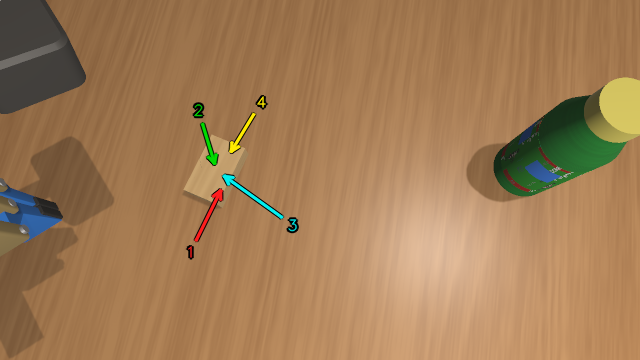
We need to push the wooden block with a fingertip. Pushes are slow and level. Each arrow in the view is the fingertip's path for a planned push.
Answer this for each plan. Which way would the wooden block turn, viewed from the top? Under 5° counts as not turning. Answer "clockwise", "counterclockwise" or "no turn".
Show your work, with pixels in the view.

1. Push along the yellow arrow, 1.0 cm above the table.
Center of mass: (217, 171)
Path: (253, 114) to (231, 151)
Looking along the push, its line passes 0.2 cm left of the center of mass.
That leaves almost no lever to turn it.
Answer: no turn
